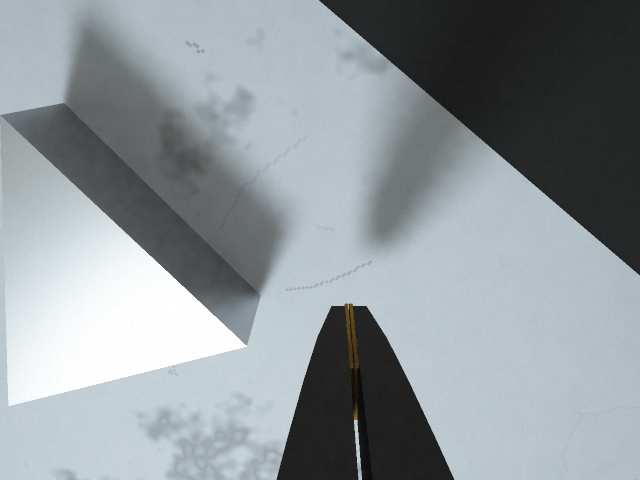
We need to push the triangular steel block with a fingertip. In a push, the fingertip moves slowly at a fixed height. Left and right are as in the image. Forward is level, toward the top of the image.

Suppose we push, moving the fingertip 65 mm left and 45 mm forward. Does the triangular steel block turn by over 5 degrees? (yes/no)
yes

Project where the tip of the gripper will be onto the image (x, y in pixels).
(4, 113)

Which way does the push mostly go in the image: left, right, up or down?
left

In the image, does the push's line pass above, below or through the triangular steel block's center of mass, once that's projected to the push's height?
Above it
